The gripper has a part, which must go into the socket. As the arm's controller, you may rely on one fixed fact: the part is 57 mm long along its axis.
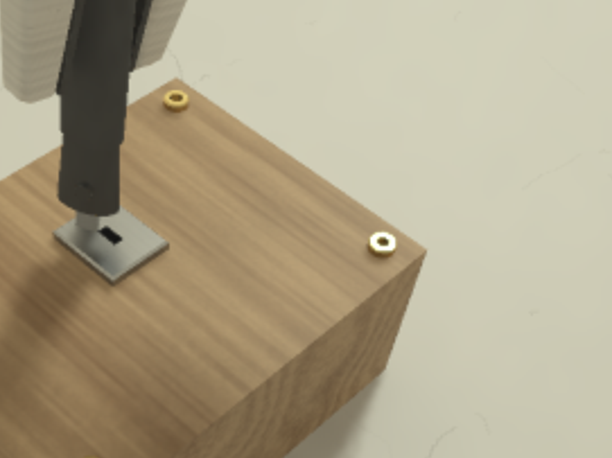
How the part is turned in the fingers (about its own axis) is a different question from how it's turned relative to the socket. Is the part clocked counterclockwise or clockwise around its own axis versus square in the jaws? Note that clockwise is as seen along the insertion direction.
Counterclockwise
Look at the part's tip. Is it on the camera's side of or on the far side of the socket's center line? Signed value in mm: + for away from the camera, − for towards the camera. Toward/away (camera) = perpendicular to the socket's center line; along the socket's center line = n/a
2
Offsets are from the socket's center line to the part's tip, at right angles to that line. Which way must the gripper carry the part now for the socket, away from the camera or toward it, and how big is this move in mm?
Toward the camera, 2 mm.
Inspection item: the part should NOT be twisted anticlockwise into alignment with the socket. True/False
True
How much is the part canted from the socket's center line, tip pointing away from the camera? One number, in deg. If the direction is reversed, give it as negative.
3
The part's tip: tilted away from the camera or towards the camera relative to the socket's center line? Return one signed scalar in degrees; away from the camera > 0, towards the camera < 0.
3
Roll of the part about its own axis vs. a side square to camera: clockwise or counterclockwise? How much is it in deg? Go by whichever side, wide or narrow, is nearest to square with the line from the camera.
Can't tell exactly from this view: somewhere between 39° clockwise and 7° clockwise. A closer look or another angle would help.
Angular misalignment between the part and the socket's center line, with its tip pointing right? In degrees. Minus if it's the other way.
-4
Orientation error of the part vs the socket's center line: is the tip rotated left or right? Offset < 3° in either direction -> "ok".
Left
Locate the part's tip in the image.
(87, 225)
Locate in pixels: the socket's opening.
(110, 235)
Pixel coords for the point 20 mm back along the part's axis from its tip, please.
(92, 128)
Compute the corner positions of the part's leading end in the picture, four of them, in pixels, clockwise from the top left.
(77, 219), (99, 225), (96, 232), (75, 226)
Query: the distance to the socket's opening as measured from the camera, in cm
16.1 cm
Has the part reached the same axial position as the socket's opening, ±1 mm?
Yes
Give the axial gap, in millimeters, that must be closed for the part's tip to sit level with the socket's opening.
0 mm
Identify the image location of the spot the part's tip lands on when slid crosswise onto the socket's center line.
(110, 233)
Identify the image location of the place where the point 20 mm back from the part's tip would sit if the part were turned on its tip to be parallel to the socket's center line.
(80, 122)
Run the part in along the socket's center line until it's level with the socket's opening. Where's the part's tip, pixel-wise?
(87, 227)
